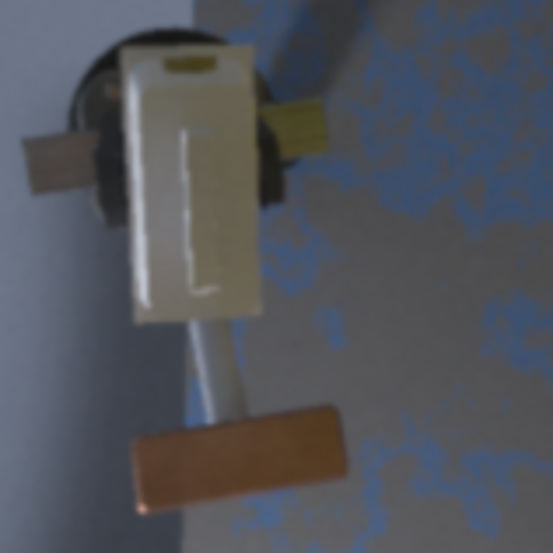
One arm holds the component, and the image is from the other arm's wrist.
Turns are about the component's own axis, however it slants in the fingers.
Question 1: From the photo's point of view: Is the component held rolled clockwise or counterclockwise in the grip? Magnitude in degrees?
Clockwise, 6°

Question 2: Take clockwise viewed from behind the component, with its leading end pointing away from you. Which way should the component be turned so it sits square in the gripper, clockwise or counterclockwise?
Clockwise

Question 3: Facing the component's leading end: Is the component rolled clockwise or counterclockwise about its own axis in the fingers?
Clockwise

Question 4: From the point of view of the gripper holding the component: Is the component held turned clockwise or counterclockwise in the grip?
Counterclockwise
